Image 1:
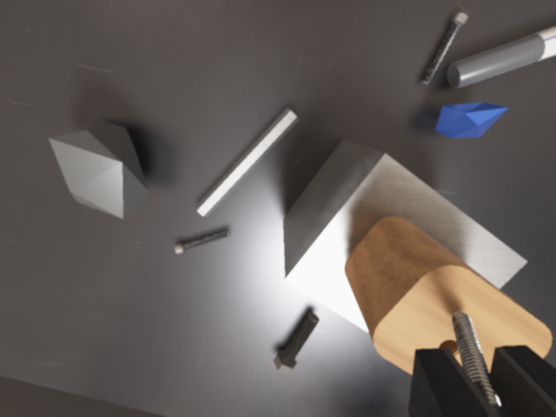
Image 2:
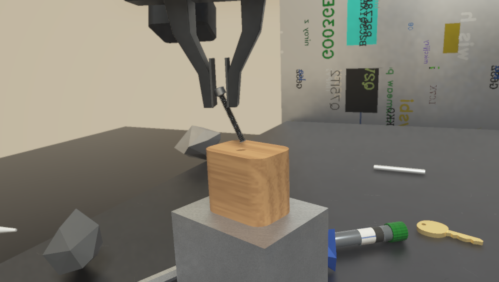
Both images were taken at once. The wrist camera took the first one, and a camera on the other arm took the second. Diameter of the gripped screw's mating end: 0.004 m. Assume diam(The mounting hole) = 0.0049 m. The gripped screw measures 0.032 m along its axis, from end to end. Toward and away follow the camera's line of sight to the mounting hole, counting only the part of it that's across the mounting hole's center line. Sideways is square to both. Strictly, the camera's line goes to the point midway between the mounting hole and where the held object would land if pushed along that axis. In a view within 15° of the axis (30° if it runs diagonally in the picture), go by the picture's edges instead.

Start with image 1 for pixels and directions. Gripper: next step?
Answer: Swing the gripped screw's back end 14.5° to the right and 19.3° further from the camera, pivoting on its tip. Move the gripped screw 6.4 mm to the left and 7.6 mm further from the camera. Then slide it straight in.
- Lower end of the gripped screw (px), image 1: (460, 318)
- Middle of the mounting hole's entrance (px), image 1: (449, 349)
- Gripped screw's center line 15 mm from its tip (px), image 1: (473, 361)
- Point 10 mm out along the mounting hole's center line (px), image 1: (475, 384)
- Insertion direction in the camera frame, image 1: [-0.01, -0.29, 0.96]
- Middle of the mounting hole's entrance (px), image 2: (240, 149)
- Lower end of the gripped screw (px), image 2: (243, 141)
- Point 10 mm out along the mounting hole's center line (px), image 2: (240, 130)
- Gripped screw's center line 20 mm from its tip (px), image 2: (227, 108)
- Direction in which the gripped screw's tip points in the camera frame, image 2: [0.42, 0.91, 0.07]
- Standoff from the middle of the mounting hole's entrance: 1.7 mm
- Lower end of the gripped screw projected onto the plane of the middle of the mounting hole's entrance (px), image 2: (243, 145)
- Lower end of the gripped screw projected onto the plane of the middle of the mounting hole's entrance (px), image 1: (456, 314)
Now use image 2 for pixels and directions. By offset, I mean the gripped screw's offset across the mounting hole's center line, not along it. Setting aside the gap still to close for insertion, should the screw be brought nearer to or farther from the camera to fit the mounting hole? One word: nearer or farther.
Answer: nearer
